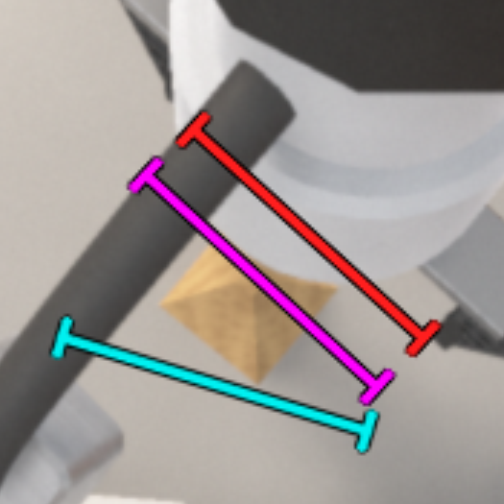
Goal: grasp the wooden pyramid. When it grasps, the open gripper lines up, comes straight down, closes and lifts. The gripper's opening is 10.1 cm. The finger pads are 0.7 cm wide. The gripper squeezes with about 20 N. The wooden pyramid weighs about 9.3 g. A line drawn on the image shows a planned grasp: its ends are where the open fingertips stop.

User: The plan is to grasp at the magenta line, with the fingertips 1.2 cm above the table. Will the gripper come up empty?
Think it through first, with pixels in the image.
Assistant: Open fingertips: (145, 175) and (377, 387)
Way in: clear.
The fingers overlap it by 1.0 cm from their tips.
They meet a corner or a slope.
That's too steep for friction to hold.
Answer: Yes
